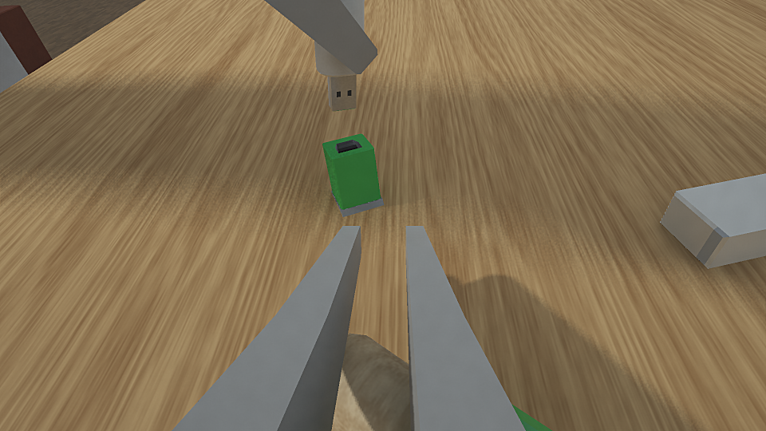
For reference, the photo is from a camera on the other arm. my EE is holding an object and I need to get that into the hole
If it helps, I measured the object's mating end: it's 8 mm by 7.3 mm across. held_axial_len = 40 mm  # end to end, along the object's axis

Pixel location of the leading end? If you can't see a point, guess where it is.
[341, 105]

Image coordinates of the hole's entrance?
[347, 145]

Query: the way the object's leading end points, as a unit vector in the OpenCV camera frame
[-0.04, 0.77, 0.64]

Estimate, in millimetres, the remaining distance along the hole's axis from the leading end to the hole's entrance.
15.2 mm

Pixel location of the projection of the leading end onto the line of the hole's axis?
[340, 104]

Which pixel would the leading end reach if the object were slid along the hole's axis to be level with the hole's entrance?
[348, 147]

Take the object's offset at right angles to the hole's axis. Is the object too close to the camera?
Yes.

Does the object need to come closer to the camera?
No.

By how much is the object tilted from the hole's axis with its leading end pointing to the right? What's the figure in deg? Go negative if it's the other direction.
-7

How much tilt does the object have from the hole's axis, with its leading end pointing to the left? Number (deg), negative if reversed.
7

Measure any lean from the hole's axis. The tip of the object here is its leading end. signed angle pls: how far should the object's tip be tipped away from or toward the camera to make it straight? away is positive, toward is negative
-6°

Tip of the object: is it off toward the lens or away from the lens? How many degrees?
Away from the lens, 6°
